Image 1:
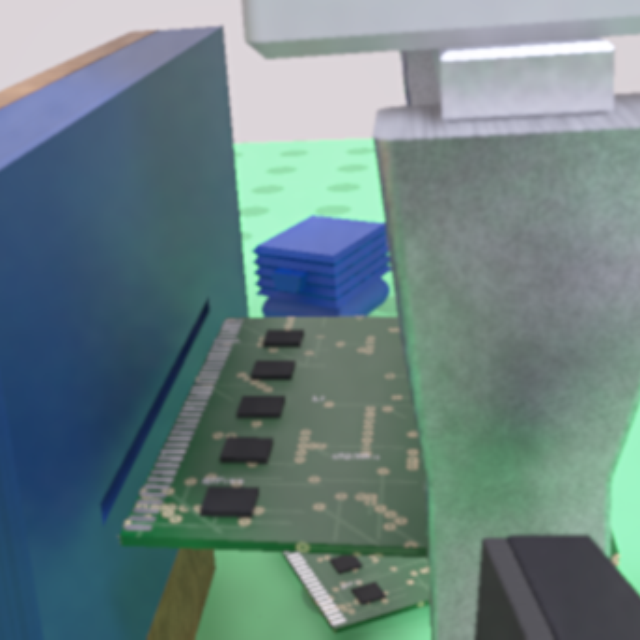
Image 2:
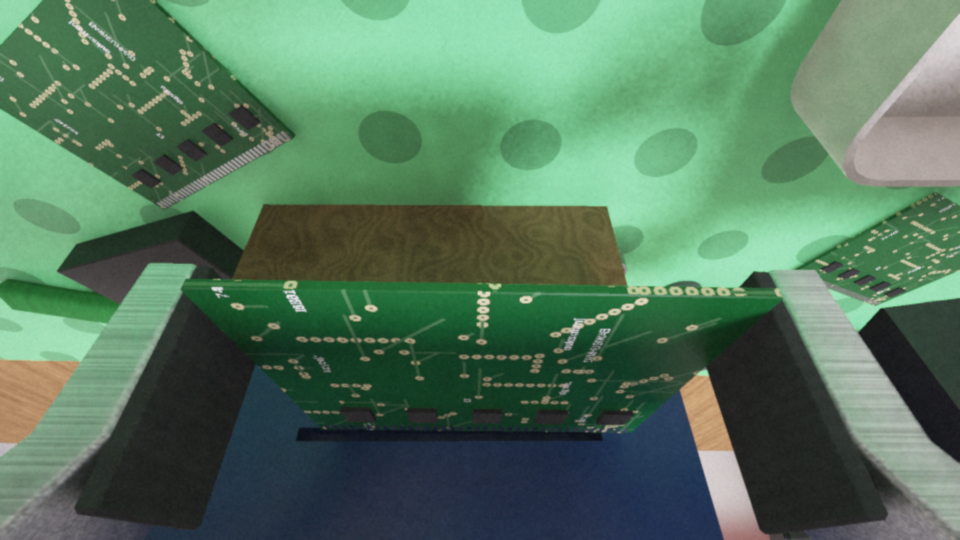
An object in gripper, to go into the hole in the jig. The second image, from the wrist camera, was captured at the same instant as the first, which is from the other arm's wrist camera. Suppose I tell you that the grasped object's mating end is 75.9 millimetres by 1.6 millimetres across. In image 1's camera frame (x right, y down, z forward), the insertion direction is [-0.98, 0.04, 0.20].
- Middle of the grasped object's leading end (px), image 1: (183, 407)
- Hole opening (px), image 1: (166, 387)
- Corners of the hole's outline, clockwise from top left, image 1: (208, 296), (210, 311), (103, 525), (100, 504)
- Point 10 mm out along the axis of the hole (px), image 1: (222, 387)
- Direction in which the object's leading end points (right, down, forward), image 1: [-0.98, 0.03, 0.21]
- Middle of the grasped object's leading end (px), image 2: (477, 427)
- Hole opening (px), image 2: (450, 434)
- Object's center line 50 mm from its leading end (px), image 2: (482, 333)
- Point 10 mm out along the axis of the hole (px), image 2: (448, 422)
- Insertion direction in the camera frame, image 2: [-0.01, 0.59, 0.81]
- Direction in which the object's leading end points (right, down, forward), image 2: [-0.02, 0.59, 0.81]
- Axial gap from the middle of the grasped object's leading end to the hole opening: 0.5 cm
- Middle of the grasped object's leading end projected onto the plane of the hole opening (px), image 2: (477, 432)
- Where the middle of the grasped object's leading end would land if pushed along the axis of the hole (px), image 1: (157, 407)

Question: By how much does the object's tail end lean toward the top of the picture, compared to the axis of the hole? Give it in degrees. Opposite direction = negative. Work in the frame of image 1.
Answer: 0

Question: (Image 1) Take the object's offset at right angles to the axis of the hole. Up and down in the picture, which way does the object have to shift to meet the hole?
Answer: Up

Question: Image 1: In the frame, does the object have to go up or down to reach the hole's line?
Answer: It has to go up in the frame.

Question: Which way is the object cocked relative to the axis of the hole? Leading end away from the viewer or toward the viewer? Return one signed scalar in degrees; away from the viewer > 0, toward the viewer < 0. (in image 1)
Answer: 0

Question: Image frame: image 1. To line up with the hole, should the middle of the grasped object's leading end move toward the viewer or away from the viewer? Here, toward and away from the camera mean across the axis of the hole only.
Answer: Away

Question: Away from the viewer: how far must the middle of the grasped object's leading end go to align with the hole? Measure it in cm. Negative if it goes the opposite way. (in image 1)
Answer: 0.6

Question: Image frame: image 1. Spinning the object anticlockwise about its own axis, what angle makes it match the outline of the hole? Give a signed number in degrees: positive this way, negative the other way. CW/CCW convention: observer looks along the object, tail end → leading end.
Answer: 1
